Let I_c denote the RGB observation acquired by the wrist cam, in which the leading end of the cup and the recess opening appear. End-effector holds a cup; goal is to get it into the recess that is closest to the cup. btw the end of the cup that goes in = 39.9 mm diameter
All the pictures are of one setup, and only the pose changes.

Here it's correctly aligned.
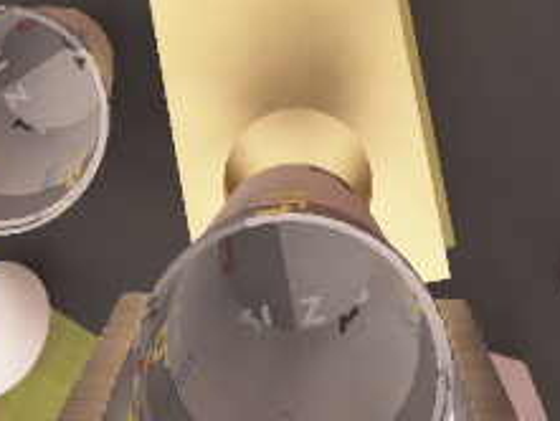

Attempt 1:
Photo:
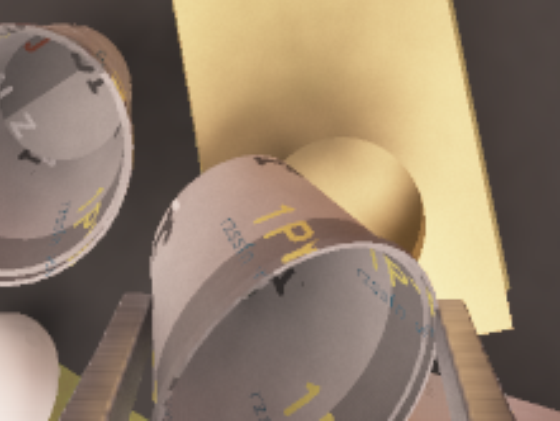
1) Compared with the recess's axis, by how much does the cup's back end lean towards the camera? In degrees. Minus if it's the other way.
-14
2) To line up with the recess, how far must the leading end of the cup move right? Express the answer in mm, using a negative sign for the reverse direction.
+26.9
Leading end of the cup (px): (233, 232)

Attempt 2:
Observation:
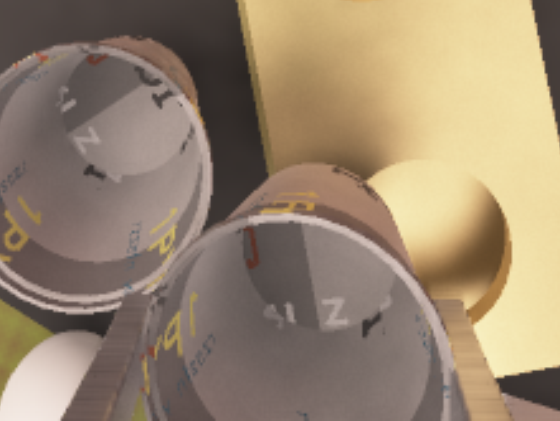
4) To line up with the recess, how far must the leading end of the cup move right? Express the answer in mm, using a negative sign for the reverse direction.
+25.5
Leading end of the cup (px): (319, 246)

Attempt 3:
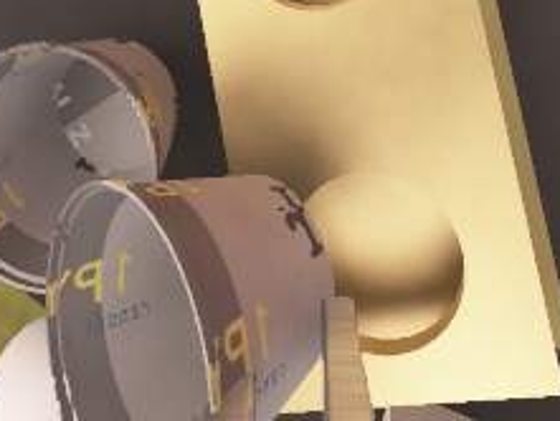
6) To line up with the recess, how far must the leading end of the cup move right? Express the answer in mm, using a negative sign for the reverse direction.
+23.3
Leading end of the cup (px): (272, 268)

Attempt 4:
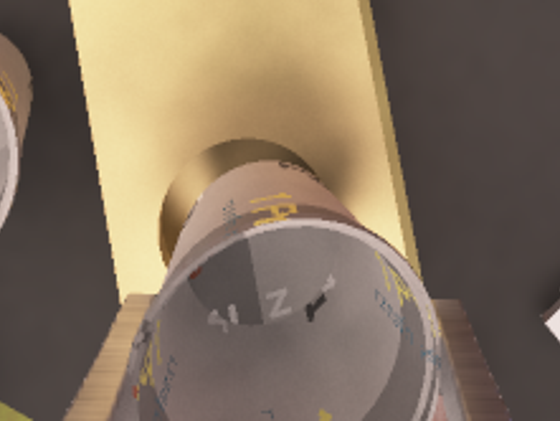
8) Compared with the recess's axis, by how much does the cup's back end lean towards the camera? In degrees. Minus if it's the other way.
-2
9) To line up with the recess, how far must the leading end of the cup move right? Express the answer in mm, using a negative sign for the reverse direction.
-4.1
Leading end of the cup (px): (262, 243)

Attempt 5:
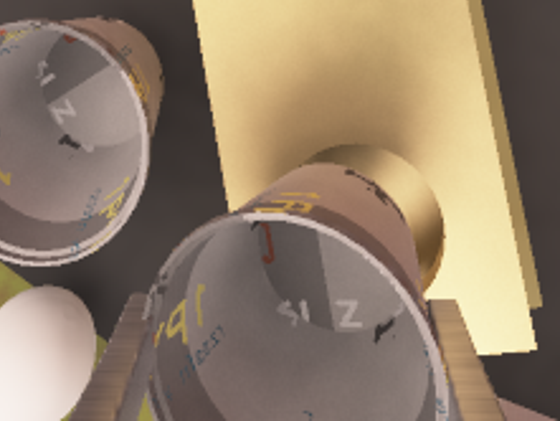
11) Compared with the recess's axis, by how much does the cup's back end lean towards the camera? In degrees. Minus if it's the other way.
-1
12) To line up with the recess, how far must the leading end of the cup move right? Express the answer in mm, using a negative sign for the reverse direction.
+5.8
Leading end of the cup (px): (333, 247)

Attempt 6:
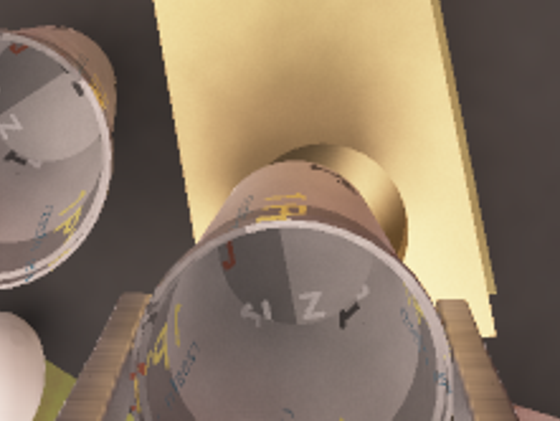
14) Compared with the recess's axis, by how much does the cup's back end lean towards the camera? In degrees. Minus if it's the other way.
-2
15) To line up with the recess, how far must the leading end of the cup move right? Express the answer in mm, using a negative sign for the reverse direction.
+7.0
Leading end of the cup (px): (295, 243)

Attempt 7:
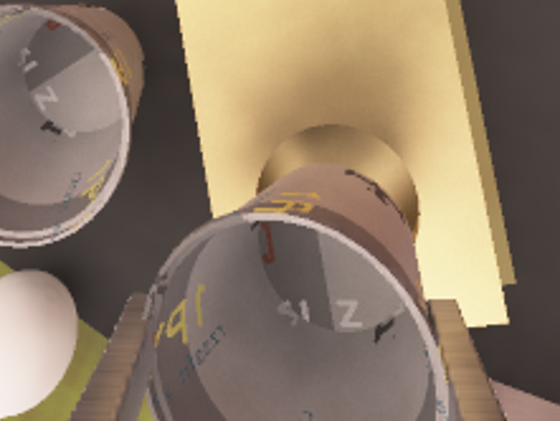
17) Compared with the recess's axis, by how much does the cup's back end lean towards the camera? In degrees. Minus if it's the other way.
-2
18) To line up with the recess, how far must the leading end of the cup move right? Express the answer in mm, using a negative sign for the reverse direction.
-0.4
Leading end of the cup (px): (333, 247)
